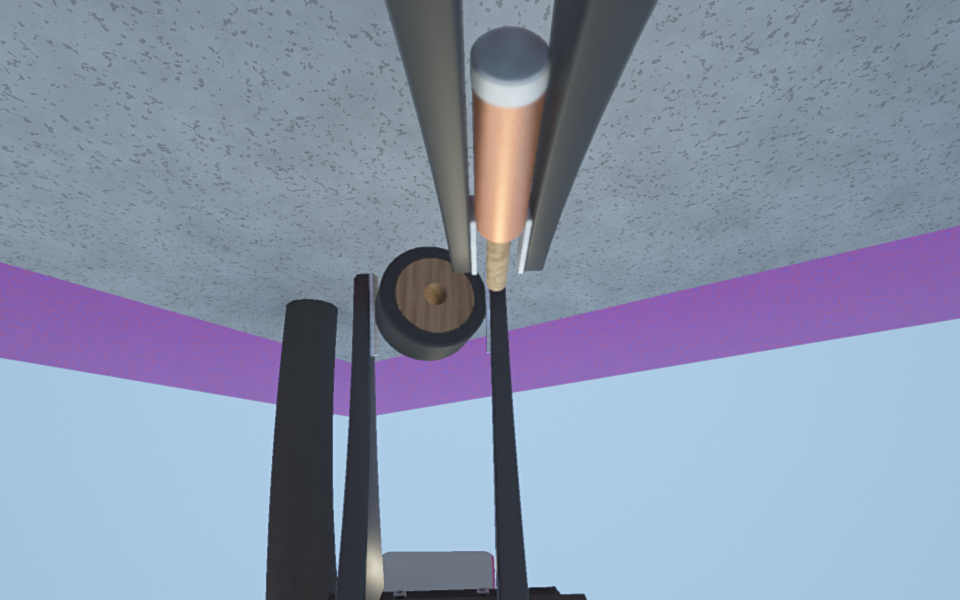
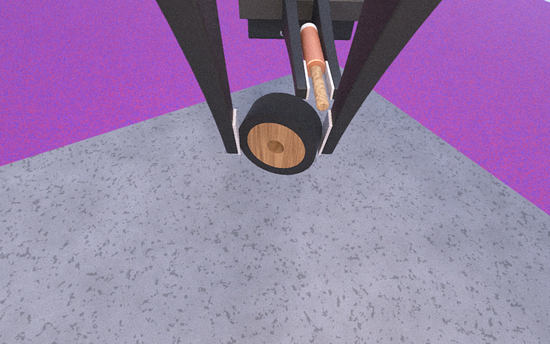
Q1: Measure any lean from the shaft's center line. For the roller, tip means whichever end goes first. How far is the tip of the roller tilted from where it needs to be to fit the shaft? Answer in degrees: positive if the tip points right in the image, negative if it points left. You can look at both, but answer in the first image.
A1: +18°

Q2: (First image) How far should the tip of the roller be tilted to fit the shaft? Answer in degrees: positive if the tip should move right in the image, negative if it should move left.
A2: -18°

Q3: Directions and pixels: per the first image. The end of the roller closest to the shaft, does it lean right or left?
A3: It leans right.

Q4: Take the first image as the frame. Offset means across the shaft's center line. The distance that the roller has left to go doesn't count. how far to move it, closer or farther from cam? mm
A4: closer, 3.2 mm

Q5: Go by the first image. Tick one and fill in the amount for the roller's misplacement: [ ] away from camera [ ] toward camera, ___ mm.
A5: Away from camera, 3.2 mm

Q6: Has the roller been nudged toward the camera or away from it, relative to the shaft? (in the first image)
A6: Away from it

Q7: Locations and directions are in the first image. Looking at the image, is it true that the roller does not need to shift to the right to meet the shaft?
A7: No

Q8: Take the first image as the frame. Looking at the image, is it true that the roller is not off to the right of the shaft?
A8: Yes

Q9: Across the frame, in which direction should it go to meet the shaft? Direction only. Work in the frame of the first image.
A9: right
